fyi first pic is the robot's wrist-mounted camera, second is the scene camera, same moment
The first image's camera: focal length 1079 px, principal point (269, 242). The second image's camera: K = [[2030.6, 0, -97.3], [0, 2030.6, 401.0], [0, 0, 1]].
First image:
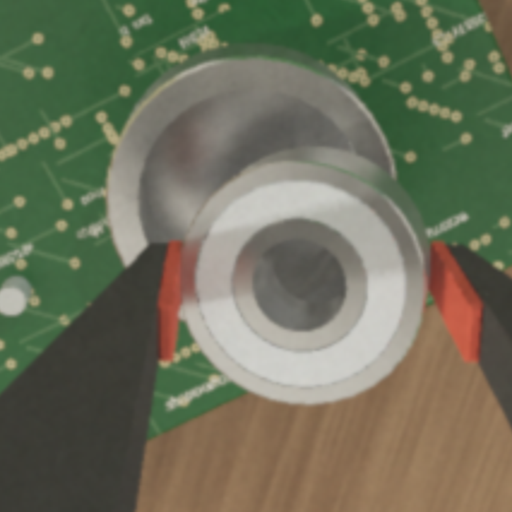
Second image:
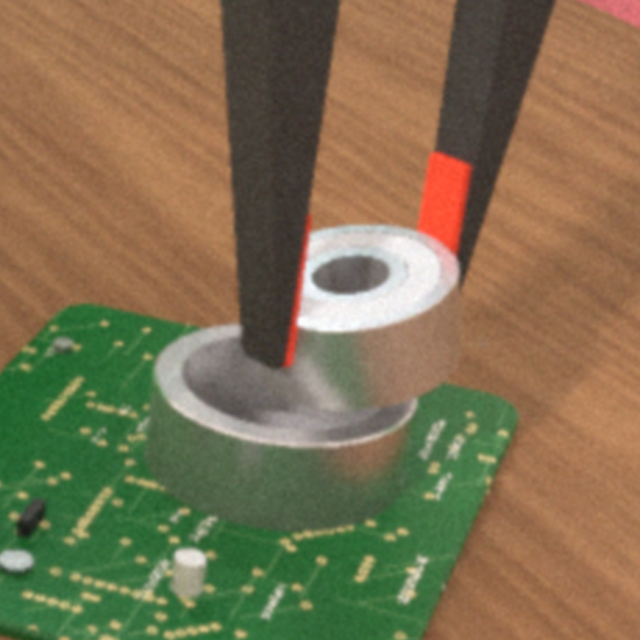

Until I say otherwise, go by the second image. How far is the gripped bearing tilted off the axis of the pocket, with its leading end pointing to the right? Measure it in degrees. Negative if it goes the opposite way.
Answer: 11.6

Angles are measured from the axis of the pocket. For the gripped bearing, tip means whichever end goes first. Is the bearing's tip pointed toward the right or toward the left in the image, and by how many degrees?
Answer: Toward the right, 11.6°

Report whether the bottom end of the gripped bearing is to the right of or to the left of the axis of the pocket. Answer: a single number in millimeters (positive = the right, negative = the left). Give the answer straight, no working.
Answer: 11

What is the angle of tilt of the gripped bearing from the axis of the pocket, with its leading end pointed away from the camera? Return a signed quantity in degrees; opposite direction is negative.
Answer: 6.6

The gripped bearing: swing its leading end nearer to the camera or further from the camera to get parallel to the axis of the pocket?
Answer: nearer
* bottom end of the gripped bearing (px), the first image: (315, 260)
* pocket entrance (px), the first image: (252, 203)
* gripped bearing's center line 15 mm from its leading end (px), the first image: (299, 286)
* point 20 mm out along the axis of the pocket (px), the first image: (255, 243)
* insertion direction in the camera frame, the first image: [-0.03, -0.30, 0.95]
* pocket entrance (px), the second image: (284, 380)
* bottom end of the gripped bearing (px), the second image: (358, 353)
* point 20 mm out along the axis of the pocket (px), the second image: (298, 270)
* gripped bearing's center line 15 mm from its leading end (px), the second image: (350, 274)
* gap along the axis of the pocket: 5 mm
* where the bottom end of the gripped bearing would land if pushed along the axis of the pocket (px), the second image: (353, 382)
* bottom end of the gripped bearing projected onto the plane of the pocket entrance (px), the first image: (312, 249)
